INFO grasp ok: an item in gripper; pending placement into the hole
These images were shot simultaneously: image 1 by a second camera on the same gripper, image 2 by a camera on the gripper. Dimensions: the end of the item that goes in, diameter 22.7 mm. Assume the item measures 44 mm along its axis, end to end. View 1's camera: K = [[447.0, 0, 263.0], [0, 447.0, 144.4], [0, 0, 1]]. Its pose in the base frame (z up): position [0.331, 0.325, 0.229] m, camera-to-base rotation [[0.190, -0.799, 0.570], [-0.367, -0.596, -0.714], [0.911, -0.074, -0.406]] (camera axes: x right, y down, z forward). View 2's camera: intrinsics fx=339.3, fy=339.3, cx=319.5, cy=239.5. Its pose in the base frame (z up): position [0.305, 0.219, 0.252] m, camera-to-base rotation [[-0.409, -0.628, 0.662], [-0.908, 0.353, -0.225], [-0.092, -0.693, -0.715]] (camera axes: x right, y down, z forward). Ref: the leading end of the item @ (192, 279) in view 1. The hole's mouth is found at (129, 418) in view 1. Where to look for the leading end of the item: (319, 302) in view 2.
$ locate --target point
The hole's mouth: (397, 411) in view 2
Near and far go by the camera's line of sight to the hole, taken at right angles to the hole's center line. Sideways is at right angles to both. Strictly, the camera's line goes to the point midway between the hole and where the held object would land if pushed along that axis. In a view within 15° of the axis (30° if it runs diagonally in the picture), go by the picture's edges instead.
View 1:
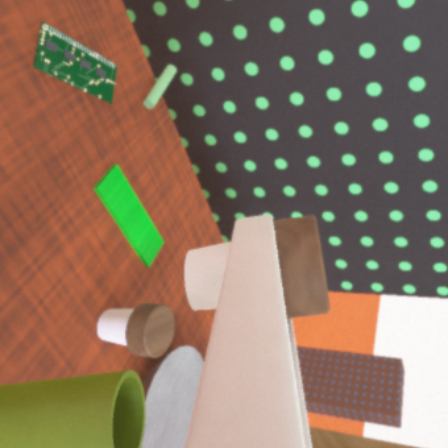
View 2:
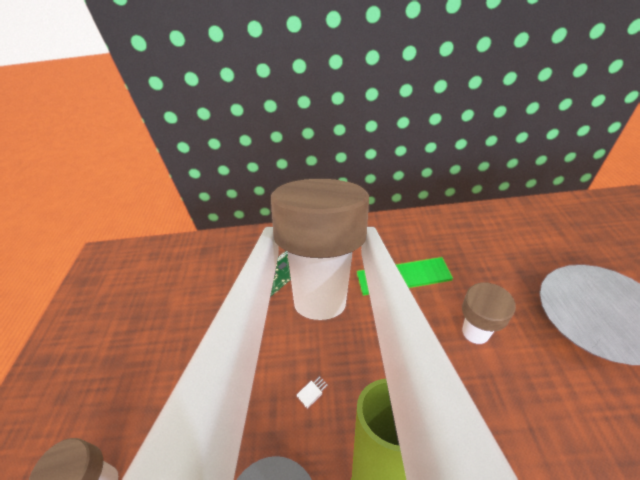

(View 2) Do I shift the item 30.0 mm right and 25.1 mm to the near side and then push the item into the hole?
Yes. It's already straight, so go ahead.
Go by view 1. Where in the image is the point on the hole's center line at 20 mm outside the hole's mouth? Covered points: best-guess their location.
(191, 411)
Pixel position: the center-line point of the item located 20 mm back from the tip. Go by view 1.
(250, 271)
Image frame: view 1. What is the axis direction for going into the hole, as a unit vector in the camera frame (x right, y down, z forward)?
[-0.99, 0.15, 0.08]
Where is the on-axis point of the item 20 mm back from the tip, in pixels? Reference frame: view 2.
(319, 257)
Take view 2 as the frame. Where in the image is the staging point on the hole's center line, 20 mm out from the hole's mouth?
(404, 368)
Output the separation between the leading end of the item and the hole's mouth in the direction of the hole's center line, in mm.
22.7
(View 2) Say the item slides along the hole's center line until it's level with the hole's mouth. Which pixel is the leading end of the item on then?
(319, 347)
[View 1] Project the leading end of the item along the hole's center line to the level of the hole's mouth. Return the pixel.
(128, 288)
